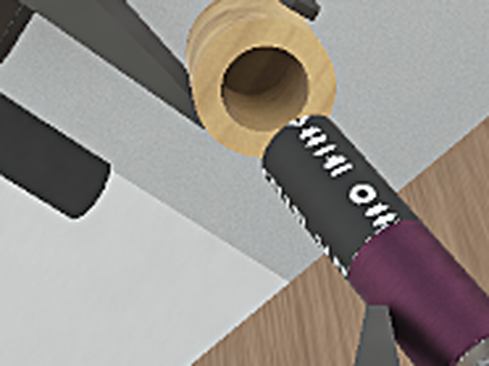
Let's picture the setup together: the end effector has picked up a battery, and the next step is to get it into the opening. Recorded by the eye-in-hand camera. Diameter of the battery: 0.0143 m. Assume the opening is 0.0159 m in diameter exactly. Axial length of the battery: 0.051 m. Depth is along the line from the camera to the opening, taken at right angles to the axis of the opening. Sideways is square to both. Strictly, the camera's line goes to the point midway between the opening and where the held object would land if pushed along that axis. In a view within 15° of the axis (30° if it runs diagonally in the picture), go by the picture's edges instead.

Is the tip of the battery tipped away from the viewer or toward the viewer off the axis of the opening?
Toward
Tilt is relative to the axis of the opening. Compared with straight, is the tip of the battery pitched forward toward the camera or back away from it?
The tip is pitched forward toward the camera.
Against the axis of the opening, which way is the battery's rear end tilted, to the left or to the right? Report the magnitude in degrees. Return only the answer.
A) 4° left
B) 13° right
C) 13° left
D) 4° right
B
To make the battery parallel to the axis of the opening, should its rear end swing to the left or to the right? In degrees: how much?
13° left
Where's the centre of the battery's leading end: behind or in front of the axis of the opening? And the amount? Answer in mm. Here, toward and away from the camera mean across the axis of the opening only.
5 mm behind
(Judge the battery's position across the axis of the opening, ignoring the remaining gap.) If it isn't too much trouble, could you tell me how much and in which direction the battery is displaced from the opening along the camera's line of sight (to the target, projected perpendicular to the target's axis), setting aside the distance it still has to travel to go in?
5 mm away from the camera
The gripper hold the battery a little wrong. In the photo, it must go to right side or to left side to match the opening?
Left side
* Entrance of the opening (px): [265, 89]
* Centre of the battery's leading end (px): [298, 148]
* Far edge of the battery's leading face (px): [304, 176]
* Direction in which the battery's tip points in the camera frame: [-0.48, -0.58, 0.66]
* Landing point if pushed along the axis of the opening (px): [282, 111]
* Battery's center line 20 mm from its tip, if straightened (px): [317, 191]
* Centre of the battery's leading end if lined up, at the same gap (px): [280, 124]
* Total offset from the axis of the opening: 5 mm
